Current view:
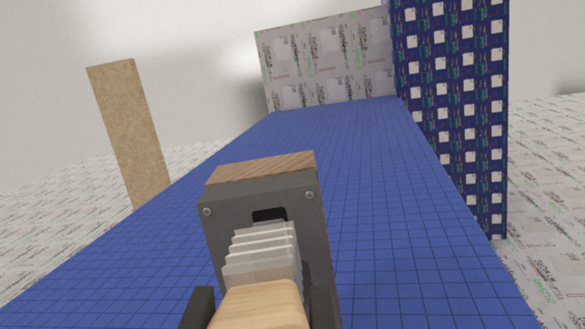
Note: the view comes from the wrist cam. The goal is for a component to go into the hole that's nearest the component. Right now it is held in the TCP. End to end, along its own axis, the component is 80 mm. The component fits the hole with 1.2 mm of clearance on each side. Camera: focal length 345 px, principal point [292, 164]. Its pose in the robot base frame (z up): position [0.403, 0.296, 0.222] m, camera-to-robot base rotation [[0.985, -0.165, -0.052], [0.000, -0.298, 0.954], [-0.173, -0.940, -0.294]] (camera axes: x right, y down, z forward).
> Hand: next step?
It's lined up and straight, so push it straight in.

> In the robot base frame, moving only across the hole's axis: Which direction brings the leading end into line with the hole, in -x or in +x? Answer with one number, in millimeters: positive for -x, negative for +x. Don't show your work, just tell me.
0.6

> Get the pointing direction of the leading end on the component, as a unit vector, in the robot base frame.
[0.00, 1.00, 0.00]

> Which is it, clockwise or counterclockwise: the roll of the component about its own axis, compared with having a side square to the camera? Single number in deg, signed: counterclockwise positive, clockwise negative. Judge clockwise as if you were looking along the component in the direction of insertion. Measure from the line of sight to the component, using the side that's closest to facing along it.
17

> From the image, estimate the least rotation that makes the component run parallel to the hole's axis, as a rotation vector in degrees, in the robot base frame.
[0, 0, 0]

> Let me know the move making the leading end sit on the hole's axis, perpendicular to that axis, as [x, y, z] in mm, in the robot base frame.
[-0.6, 0.0, 0.0]

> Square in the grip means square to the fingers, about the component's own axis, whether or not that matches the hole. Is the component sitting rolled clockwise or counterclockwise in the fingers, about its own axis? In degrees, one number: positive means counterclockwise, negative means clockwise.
10

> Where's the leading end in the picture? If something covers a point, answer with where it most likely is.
[271, 234]

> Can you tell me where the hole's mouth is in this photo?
[271, 224]

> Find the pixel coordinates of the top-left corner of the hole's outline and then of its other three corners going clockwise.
[250, 211], [285, 205], [291, 237], [257, 242]

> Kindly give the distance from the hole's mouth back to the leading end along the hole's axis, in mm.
11.8

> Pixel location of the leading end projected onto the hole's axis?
[270, 234]

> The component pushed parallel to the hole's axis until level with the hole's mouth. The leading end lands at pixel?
[272, 224]

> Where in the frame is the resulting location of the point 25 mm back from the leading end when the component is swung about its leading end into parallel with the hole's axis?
[267, 259]
